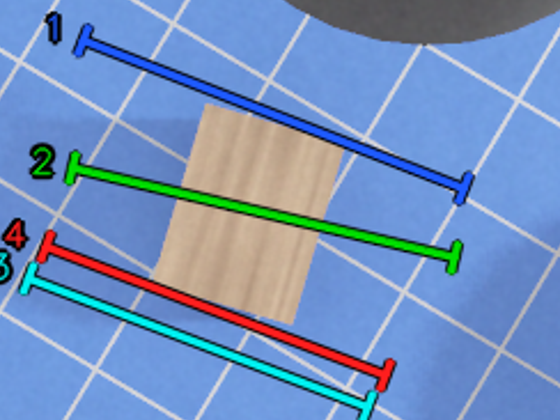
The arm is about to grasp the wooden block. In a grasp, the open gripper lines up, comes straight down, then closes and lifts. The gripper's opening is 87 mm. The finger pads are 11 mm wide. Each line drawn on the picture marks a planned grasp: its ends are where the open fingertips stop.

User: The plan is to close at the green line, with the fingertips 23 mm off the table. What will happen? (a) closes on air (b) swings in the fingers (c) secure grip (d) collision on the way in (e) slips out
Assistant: c
